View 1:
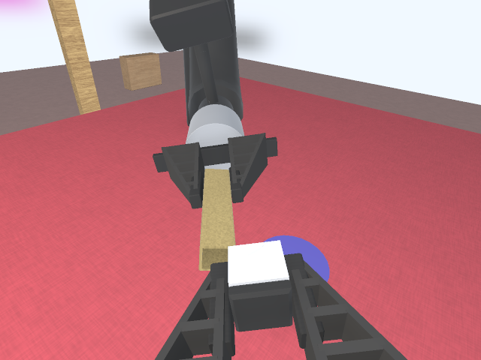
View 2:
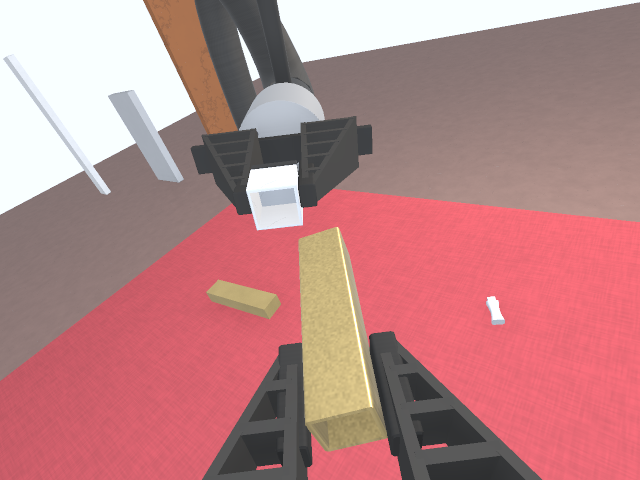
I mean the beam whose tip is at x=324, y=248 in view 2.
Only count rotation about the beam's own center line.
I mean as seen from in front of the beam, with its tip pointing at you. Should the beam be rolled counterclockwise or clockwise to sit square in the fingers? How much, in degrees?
counterclockwise, 13 deg
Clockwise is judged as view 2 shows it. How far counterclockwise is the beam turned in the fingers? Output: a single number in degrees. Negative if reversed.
13
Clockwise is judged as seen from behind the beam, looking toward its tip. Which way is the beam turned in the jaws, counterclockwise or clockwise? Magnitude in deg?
counterclockwise, 13 deg
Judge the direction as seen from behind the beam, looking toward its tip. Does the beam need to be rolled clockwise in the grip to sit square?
yes
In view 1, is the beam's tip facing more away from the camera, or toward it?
toward
